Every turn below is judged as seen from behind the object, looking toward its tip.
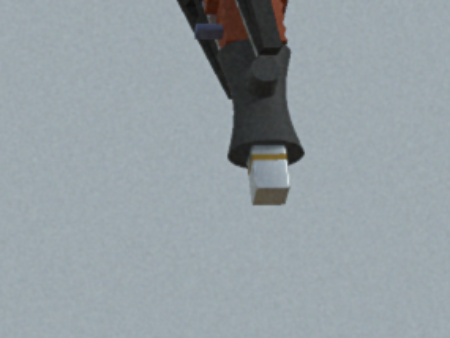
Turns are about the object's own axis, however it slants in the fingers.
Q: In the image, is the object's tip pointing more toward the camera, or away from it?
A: Toward
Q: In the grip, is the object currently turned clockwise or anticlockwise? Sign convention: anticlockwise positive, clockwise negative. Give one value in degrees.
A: -15
